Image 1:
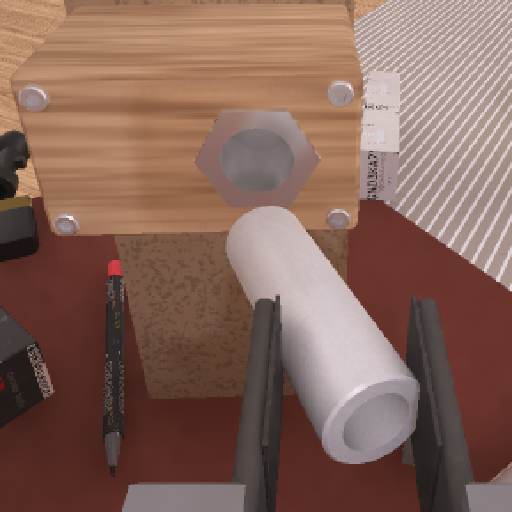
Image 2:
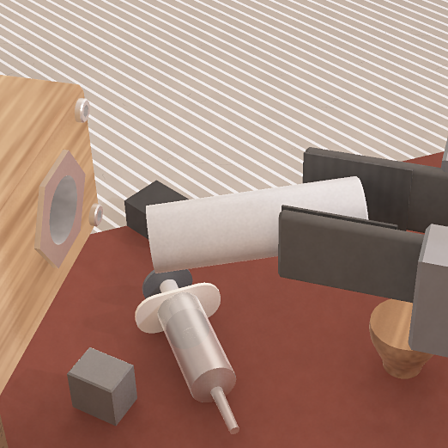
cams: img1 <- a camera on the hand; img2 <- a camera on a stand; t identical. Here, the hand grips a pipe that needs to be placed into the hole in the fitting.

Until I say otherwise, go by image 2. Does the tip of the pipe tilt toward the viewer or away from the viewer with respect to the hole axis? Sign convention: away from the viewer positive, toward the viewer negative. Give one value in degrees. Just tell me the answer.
-12

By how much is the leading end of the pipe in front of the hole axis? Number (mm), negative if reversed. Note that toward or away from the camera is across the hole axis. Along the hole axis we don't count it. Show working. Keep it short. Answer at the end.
Image 2: tip at (151, 239), hole at (63, 209)
Image 1: tip at (264, 240), hole at (257, 161)
Let g be the gap along the axis, d the offset away from image 2's camera, and s the offset downward in image 2
s ≈ 3.9 mm
In image 2 it looks 23.1 mm out along the axis: 0.93 g + 0.36 d = 23.1
In image 1 it looks 3.1 mm across the axis (right is positive): 0.82 d - 0.57 s = 3.1
Solving: g = 22.3 mm, d = 6.5 mm
Answer: -6.5
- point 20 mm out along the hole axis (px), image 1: (253, 207)
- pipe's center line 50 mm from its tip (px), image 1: (363, 401)
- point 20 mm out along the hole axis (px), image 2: (137, 221)
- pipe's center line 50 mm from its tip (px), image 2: (344, 212)
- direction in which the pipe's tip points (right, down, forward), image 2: [-0.99, 0.14, 0.01]
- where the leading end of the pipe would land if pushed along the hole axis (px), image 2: (70, 226)
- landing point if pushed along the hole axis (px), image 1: (267, 186)

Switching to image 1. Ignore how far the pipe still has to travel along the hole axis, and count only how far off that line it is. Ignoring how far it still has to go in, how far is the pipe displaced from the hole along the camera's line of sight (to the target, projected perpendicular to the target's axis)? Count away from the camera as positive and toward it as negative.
+7.0 mm

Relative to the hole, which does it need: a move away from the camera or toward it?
toward

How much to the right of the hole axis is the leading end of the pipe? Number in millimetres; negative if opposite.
3.0
